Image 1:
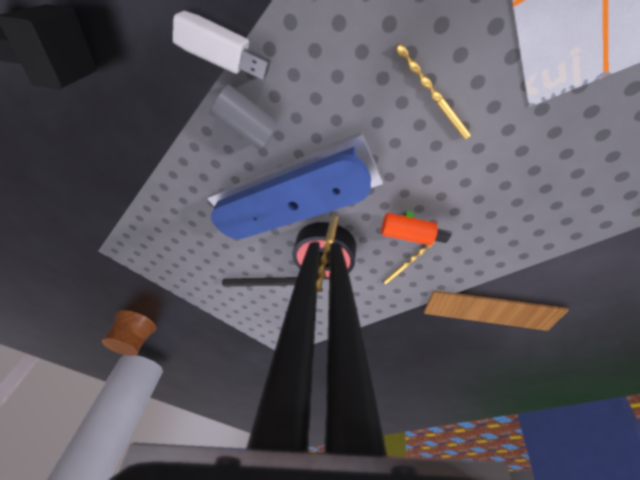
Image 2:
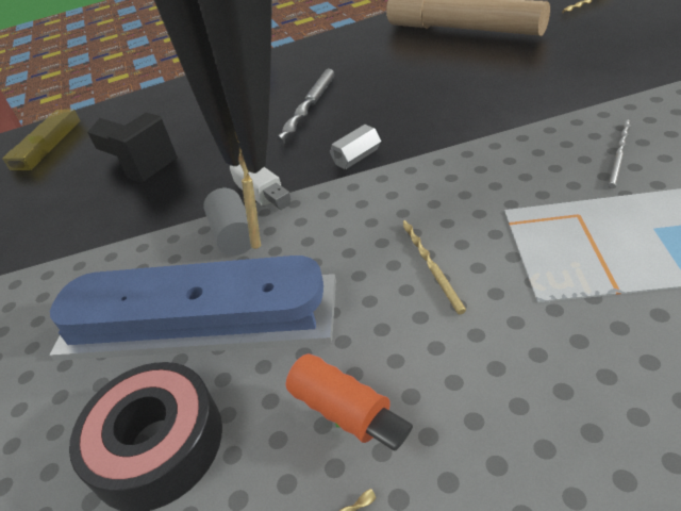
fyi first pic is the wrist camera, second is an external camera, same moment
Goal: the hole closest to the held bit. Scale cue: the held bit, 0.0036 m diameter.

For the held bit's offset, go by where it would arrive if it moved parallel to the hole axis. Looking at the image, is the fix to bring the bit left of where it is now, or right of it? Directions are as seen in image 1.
The fix is to bring it left.

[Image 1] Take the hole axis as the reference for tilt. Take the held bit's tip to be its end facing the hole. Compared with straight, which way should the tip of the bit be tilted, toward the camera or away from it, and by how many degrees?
Toward the camera, 12°
